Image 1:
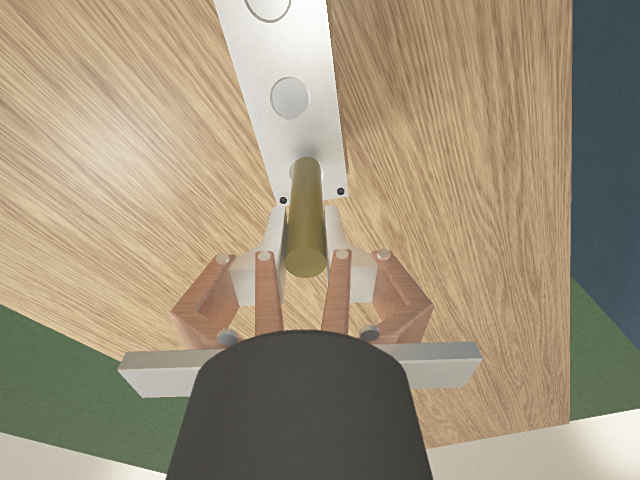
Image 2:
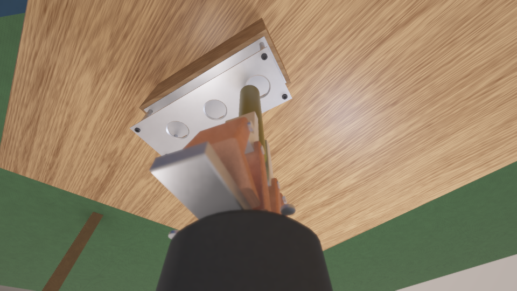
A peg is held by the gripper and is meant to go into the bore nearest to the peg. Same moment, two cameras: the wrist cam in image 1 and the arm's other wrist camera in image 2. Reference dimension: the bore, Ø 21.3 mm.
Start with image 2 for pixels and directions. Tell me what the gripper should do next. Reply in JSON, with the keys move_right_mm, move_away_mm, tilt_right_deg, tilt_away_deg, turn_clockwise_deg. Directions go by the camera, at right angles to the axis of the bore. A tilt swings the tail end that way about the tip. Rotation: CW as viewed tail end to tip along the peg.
{"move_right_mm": 7.8, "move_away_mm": -1.7, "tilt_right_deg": 0, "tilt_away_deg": 0, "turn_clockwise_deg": 0}
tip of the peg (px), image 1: (306, 169)
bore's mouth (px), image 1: (306, 173)
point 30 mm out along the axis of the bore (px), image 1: (306, 197)
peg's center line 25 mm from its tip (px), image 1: (306, 190)
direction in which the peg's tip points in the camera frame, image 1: [-0.03, -0.65, 0.76]
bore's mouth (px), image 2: (258, 87)
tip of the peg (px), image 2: (249, 94)
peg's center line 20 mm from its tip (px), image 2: (250, 105)
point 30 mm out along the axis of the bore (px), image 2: (259, 102)
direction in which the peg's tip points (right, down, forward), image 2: [-0.04, -0.63, 0.77]
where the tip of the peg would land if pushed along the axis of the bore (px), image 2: (249, 89)
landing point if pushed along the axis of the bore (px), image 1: (307, 162)
